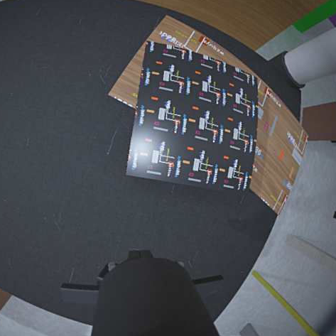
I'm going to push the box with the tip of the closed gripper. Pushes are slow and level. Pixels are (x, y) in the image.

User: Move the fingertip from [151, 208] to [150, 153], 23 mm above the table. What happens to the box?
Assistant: It slides, and turns clockwise by about 10° (seen from above).
